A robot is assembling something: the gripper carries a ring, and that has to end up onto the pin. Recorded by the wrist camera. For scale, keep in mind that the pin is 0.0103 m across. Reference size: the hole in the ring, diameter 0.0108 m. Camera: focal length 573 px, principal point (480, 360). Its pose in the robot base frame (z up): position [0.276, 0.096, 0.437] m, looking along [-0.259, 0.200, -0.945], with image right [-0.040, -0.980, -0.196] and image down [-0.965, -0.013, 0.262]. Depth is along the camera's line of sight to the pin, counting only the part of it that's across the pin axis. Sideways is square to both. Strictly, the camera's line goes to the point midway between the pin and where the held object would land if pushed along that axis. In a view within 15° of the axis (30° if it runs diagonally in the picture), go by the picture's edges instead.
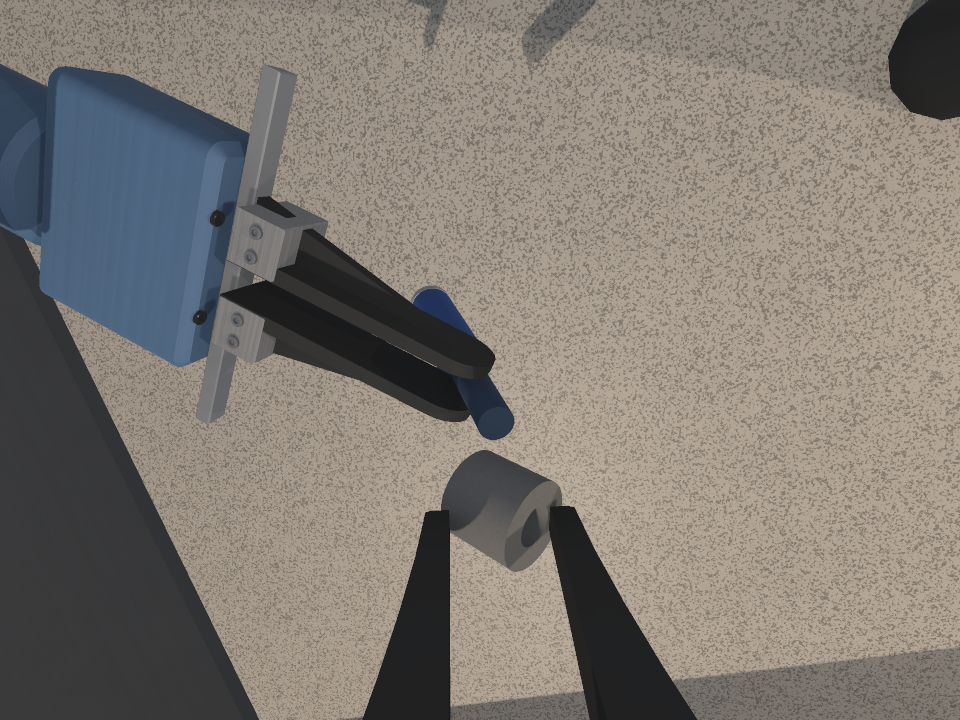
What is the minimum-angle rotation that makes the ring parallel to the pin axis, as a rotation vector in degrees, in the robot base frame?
[-33, 2, -6]
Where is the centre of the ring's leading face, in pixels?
(471, 491)
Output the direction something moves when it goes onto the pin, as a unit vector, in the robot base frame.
[0.17, 0.43, -0.89]
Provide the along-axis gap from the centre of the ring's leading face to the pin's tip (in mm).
10 mm
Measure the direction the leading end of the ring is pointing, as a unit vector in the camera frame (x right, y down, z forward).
[-0.75, -0.27, 0.60]
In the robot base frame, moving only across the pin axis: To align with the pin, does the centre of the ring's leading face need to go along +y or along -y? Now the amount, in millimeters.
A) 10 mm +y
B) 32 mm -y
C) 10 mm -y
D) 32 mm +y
C
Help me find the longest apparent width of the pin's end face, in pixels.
38 px
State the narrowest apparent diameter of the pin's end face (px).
31 px
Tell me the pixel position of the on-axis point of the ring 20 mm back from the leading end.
(532, 525)
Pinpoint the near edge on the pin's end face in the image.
(490, 409)
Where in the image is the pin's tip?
(496, 423)
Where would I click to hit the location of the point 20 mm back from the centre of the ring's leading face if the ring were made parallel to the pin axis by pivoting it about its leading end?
(491, 543)
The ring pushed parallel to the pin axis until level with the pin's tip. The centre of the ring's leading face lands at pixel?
(462, 470)
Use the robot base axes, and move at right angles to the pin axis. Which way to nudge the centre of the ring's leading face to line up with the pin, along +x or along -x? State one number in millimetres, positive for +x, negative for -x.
13
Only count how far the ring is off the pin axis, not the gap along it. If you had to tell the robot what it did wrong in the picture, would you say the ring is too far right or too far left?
I'd say it's too far left.
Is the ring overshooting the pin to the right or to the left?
left
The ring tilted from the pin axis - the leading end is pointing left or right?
Left
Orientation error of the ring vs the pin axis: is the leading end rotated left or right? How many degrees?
Left, 32°
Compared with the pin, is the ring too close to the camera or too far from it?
Too far
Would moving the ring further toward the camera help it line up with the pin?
Yes
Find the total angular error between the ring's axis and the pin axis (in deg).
34°
